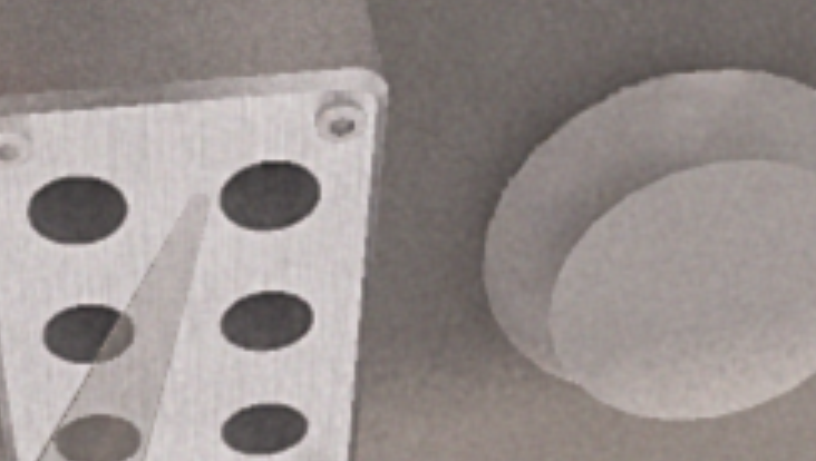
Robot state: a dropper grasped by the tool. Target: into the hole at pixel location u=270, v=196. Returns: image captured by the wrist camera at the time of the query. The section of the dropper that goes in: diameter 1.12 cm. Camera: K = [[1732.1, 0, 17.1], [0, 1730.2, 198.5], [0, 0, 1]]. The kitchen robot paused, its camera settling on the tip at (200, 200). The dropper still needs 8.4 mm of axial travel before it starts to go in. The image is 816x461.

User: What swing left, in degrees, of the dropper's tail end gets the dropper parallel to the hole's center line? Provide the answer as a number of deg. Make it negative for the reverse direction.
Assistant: -20

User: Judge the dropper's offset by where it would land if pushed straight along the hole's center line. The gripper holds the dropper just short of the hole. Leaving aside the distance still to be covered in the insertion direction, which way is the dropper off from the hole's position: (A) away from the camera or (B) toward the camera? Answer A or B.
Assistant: B

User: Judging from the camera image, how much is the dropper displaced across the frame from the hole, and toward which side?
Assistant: 8 mm toward the left

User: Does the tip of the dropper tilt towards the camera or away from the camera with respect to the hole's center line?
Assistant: away

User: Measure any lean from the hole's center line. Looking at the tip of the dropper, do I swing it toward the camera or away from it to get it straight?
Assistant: Toward

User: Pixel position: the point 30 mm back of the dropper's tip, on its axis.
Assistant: (119, 398)

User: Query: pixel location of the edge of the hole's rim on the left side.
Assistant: (218, 204)

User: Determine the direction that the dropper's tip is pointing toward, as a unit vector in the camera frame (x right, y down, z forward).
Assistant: [0.33, -0.63, 0.70]

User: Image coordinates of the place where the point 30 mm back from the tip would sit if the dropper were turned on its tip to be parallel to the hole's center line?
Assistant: (230, 423)

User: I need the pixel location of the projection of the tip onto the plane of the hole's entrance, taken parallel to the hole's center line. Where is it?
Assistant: (193, 147)
